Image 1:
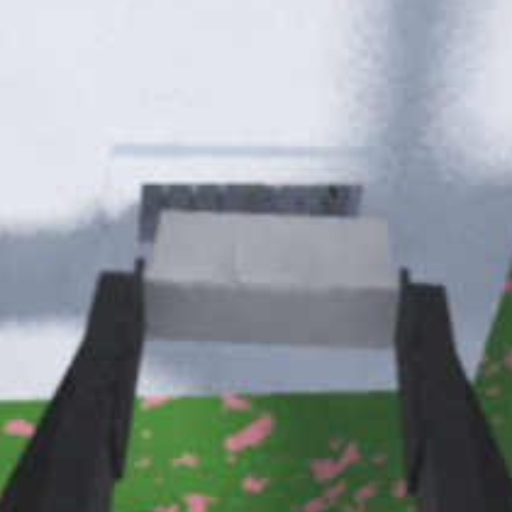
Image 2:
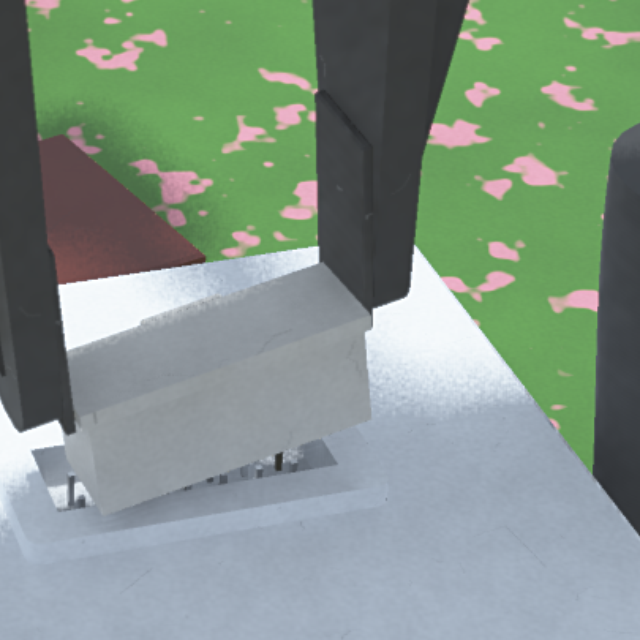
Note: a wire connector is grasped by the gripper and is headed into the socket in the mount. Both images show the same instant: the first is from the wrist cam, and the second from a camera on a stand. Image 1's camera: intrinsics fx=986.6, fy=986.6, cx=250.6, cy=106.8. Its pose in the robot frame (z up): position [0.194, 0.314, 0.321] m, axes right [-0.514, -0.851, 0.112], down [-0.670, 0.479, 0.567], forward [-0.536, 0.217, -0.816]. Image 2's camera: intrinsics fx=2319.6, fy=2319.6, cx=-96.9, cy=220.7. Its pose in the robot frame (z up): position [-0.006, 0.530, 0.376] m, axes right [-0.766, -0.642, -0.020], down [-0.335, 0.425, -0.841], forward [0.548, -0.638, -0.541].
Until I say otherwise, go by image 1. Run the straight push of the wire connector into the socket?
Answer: No. Swing the wire connector's tail end 8° to the right and 3° away from the viewer, pivoting on its leading end. Roll it 5° clockwise, as seen from its tail end. Shift the wire connector 2.4 mm to the left and 3.2 mm toward the viewer. Then guide it straight in.
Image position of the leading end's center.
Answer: (272,242)
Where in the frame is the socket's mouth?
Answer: (250,213)
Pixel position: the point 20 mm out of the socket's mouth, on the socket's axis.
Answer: (267,312)
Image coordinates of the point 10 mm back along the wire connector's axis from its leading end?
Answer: (271,290)
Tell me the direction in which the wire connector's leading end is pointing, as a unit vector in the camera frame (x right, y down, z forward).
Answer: [0.04, -0.55, 0.84]
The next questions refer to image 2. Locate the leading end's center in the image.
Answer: (218,441)
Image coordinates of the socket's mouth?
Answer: (183,457)
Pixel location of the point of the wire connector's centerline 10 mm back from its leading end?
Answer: (209,371)
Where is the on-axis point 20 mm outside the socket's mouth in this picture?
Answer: (191,312)
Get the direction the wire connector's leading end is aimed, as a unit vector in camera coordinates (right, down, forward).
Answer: [0.17, 0.82, 0.55]
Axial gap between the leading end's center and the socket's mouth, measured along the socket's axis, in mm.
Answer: 3.6 mm
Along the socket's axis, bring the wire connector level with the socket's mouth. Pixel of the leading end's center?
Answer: (216,466)
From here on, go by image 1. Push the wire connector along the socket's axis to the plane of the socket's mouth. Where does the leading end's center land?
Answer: (269,226)
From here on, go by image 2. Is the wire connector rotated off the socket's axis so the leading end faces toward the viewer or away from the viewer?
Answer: away
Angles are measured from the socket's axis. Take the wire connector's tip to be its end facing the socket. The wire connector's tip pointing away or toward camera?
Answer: away
